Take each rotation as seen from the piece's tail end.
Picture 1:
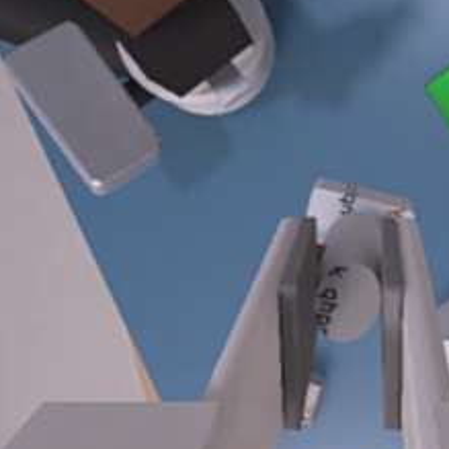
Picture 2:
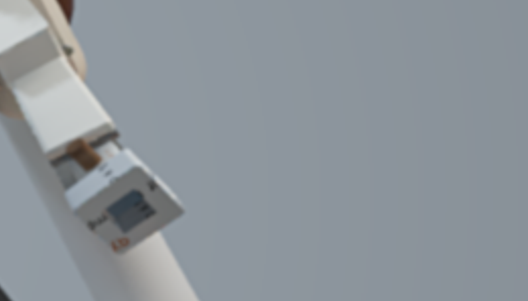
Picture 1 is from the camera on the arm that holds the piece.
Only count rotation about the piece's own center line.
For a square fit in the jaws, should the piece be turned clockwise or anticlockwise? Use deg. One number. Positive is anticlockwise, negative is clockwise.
14
